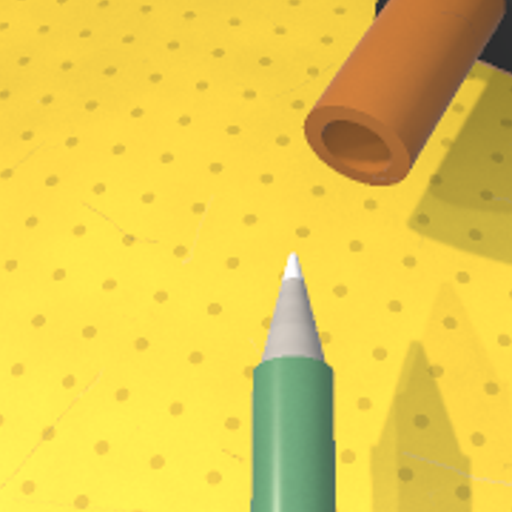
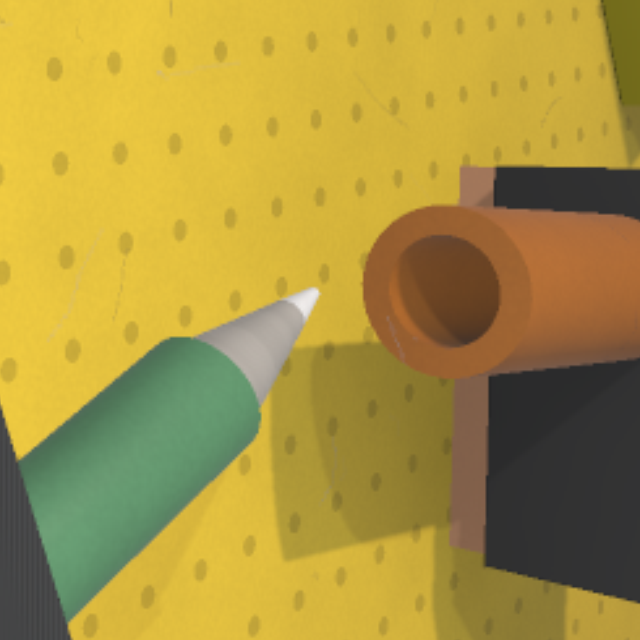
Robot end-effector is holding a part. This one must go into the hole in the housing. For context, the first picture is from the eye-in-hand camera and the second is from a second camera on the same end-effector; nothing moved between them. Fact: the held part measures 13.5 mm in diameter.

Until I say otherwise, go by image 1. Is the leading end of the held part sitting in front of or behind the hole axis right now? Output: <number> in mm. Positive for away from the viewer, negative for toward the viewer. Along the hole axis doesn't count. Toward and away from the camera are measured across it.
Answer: 2.1
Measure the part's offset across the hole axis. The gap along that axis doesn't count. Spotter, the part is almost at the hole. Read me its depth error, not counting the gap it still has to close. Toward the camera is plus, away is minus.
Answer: -2.1 mm
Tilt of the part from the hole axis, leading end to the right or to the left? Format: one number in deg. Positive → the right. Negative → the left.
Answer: -25.2
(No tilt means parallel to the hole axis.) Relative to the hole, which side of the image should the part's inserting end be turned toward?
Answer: Right
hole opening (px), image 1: (356,147)
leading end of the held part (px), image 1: (293,255)
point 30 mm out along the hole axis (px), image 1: (282,266)
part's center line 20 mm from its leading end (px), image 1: (293,356)
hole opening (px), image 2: (443,291)
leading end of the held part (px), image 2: (313,292)
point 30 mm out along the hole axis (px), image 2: (312,294)
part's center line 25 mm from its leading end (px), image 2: (192,402)
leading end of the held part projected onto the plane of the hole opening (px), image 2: (425,289)
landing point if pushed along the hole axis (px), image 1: (355,154)
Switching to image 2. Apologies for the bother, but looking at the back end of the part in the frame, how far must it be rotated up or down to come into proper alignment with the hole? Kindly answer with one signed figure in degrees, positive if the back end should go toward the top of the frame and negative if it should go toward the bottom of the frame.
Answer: +26.1°
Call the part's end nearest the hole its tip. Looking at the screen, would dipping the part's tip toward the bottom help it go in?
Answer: Yes
